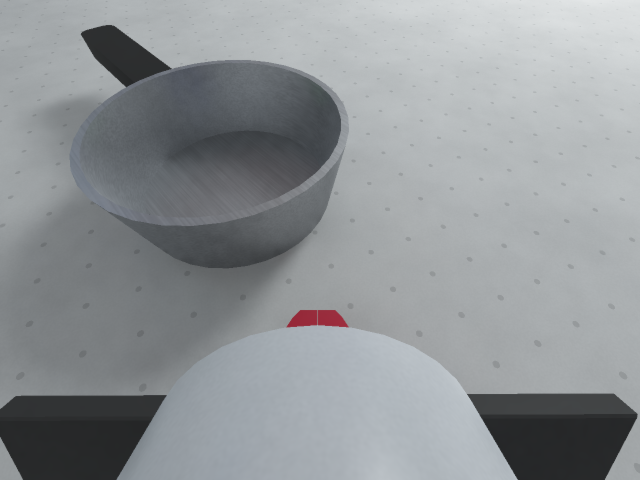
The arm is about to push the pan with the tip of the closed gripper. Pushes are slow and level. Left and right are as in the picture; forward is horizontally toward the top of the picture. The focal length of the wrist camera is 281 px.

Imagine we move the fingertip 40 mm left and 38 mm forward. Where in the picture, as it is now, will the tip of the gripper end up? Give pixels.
[230, 235]

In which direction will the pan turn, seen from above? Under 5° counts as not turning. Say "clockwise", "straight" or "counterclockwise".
clockwise
